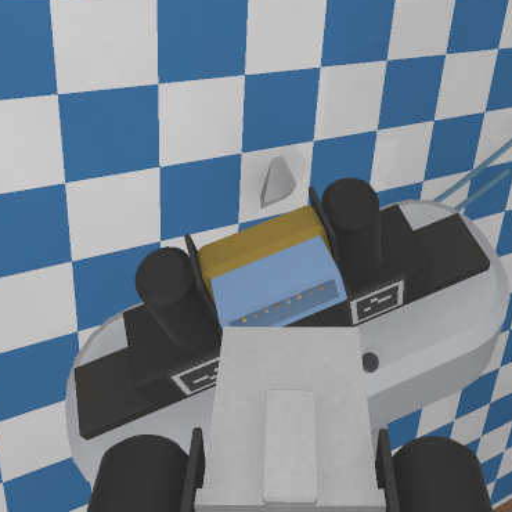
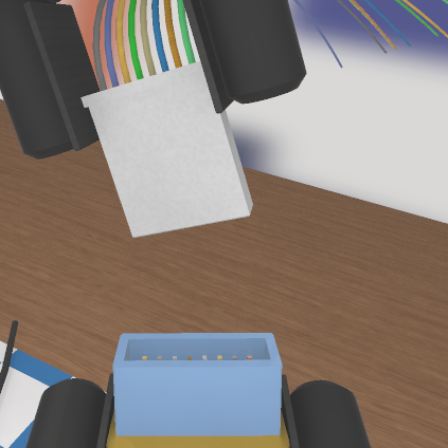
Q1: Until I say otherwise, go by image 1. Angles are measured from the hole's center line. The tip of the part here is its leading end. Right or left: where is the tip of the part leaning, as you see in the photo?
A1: right
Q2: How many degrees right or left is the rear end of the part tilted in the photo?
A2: 16° left.
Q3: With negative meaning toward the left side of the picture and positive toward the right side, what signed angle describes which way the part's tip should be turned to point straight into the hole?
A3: -16°
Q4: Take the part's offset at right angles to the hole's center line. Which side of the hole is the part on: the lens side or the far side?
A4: the lens side
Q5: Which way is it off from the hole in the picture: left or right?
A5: Left
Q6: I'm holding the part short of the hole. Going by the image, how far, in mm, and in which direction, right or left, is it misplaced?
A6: 0.7 mm, left
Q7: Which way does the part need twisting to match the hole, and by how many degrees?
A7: Counterclockwise, 15°
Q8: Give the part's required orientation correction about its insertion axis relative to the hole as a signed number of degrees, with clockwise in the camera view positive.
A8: -15°
